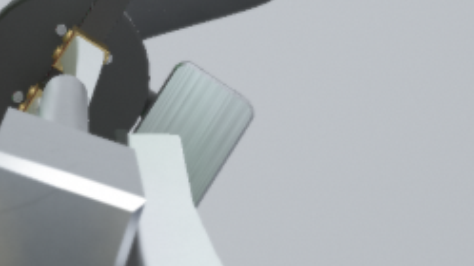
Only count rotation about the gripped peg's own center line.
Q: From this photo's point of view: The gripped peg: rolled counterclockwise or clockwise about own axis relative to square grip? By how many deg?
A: 19 degrees clockwise
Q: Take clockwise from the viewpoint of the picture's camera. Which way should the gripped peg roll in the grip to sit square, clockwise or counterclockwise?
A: Counterclockwise
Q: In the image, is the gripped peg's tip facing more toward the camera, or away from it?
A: Away
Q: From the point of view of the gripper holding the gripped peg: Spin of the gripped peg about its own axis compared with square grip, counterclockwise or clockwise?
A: Clockwise
